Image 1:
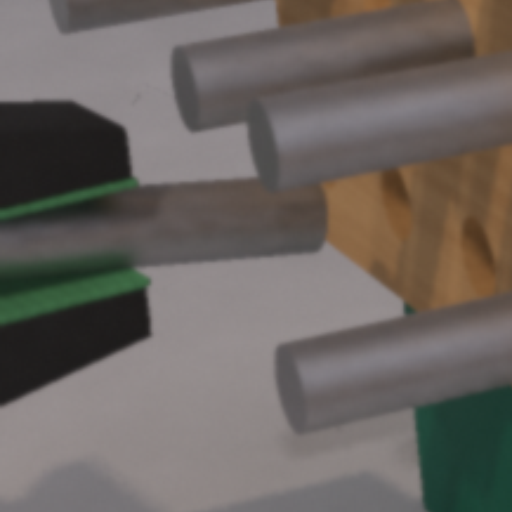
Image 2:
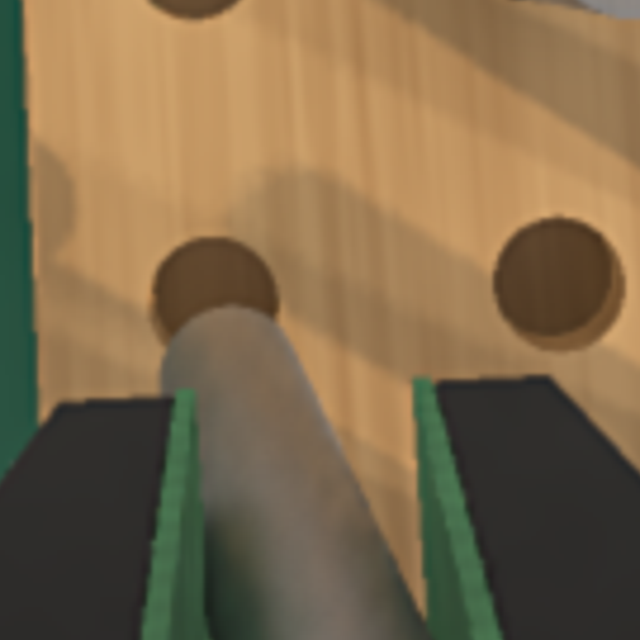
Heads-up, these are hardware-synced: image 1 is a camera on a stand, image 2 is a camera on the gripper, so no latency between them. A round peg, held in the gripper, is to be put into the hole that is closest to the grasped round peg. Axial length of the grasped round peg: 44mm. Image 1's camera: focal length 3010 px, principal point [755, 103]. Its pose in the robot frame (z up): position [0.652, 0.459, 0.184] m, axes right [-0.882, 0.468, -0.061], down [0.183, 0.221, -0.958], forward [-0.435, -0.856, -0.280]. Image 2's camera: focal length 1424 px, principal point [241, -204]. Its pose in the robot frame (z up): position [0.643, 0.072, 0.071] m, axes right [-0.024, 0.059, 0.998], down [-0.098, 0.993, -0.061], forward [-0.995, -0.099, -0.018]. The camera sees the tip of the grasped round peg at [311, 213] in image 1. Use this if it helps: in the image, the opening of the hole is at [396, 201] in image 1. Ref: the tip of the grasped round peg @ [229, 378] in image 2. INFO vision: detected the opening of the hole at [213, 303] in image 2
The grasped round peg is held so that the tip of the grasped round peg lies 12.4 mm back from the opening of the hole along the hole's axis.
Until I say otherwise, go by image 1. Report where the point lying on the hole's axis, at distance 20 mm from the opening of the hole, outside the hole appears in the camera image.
[250, 232]
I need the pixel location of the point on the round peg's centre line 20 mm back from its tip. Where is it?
[164, 224]
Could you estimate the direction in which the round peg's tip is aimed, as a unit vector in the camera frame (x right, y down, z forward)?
[0.83, -0.05, 0.55]
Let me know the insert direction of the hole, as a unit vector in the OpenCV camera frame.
[0.88, -0.18, 0.43]
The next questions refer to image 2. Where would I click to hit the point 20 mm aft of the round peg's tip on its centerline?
[273, 510]
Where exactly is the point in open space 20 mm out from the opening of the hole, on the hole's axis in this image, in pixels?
[200, 377]
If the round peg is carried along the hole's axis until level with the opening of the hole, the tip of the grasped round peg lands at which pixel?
[234, 331]
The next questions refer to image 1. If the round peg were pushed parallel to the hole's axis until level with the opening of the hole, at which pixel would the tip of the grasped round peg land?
[401, 194]
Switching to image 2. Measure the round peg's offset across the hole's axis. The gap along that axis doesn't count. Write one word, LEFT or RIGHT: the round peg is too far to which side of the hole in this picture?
RIGHT
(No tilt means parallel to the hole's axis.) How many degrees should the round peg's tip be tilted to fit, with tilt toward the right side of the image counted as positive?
9°
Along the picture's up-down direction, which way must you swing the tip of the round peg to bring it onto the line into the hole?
Downward
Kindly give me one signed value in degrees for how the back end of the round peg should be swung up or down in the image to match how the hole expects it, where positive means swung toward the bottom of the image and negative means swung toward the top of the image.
-5°
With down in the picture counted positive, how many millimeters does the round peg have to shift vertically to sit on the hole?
-2 mm
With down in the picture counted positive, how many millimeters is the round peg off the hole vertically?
2 mm
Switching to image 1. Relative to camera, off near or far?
Near
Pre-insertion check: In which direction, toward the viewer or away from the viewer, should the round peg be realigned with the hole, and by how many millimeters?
Away from the viewer, 3 mm
